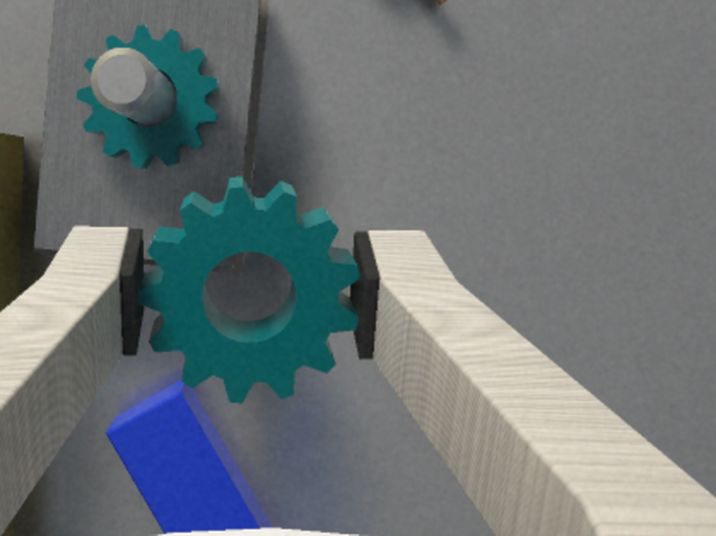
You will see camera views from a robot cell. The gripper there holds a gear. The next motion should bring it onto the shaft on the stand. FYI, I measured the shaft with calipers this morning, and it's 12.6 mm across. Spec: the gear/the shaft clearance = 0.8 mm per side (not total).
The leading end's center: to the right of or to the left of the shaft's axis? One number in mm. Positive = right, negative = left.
25.3
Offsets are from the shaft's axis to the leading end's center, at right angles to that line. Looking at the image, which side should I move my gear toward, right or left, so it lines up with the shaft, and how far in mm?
Left, 25.3 mm
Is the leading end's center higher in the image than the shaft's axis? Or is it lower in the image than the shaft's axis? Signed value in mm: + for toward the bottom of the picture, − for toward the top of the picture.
35.8
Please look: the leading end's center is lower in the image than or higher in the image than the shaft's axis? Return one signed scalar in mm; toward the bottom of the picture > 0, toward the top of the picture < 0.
35.8
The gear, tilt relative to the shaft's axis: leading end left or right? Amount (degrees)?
Left, 2 degrees
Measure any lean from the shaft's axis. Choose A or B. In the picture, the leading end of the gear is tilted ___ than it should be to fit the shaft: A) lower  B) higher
B
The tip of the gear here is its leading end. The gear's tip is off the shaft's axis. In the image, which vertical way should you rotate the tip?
Down
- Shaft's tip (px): [121, 79]
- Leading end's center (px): [248, 279]
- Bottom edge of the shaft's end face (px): [121, 103]
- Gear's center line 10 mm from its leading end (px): [249, 293]
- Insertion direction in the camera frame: [0.05, -0.08, 0.99]
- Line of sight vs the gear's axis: 12 degrees
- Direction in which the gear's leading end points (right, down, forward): [0.03, -0.20, 0.98]
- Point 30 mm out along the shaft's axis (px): [97, 62]
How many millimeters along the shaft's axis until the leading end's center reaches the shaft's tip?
Unclear from nearly end-on: probably 22 to 44 mm. A side view would settle it.
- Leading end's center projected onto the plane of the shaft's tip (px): [250, 262]
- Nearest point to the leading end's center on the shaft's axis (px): [93, 59]
